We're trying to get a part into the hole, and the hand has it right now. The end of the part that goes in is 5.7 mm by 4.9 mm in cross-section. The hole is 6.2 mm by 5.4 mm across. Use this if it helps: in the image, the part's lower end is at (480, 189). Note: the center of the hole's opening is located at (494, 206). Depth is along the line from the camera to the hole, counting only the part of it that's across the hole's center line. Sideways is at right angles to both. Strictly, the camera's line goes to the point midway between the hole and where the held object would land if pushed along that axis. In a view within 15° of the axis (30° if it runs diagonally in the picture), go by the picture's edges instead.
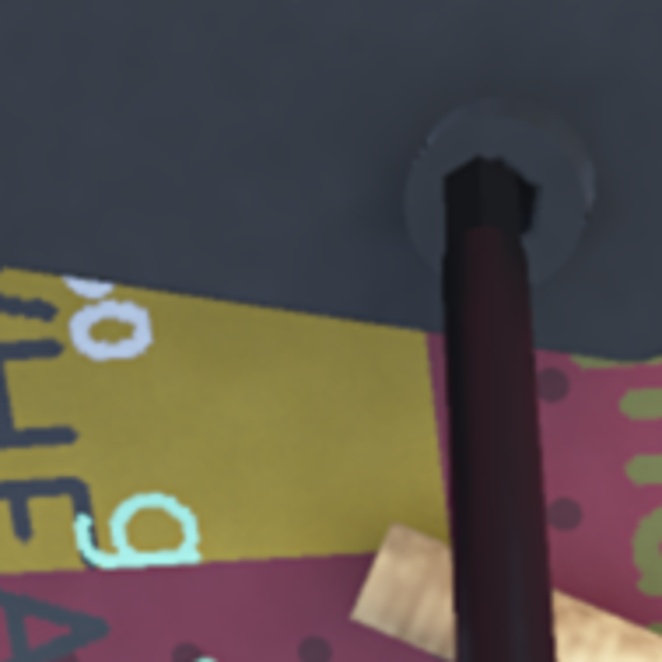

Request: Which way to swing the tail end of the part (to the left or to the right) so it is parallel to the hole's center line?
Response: left
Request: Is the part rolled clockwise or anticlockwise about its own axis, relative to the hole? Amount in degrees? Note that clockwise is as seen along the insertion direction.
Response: 9° anticlockwise
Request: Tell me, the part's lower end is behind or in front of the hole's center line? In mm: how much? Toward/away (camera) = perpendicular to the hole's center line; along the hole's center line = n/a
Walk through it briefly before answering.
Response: Tip at (480, 189), hole at (494, 206)
Gap along the axis ≈ 4.5 mm
Pushed straight in, it lands at (489, 171)
Its miss has a component of 29.4 px toward the viewer
Scale that way ≈ 14.13 px/mm
Offset = 29.4 / 14.13 = 2.1 mm
Final answer: 2.1 mm in front
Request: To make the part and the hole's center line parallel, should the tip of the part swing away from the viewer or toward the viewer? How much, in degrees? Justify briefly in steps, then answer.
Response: Tip at (480, 189)
50 mm back along its center line: (504, 629)
If it were straight, that would be at (355, 445)
The difference has a component of 116.5 px away from the viewer
At about 16.76 px/mm, that's 116.5 / 16.76 = 7.0 mm
Its tail end leans asin(7.0 / 50) = 8° that way, so its tip points toward the viewer
Final answer: 8° away
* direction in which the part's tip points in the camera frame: [0.06, -0.62, 0.78]
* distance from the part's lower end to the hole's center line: 2.5 mm
